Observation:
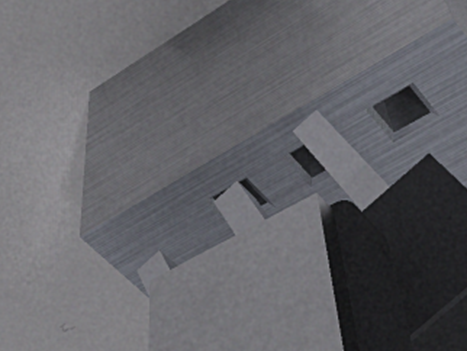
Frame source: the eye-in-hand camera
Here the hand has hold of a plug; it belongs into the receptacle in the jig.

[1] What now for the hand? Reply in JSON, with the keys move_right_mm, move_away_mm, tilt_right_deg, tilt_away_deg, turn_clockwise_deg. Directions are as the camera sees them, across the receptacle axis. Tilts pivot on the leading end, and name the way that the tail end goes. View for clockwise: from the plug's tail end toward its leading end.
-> {"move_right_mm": 10.6, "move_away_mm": 6.3, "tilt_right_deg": -19, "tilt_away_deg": 4, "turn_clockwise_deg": 0}
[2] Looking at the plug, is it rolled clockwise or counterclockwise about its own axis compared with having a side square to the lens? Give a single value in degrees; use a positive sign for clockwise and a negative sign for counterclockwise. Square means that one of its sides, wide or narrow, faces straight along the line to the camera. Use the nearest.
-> -9.6
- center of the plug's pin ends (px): (234, 199)
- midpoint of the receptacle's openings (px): (318, 160)
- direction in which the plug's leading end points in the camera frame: [-0.27, -0.44, 0.86]
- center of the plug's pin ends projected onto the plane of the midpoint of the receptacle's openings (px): (227, 134)
